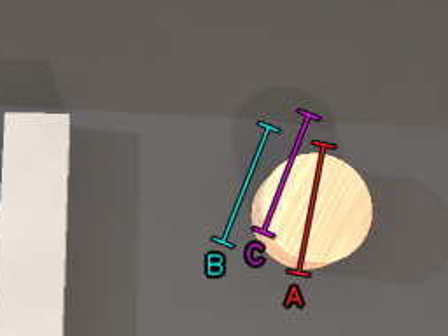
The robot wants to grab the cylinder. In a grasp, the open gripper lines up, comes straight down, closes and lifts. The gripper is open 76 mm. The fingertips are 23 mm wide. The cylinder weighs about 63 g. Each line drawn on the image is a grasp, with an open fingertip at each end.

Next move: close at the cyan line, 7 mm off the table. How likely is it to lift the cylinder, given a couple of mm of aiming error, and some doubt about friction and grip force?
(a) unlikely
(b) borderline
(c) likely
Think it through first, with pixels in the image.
Open fingertips: [222, 242] and [268, 127]
Way in: clear.
The fingers overlap it by 28 mm from their tips.
They only catch its edge, so the first finger pushes it aside.
Answer: a
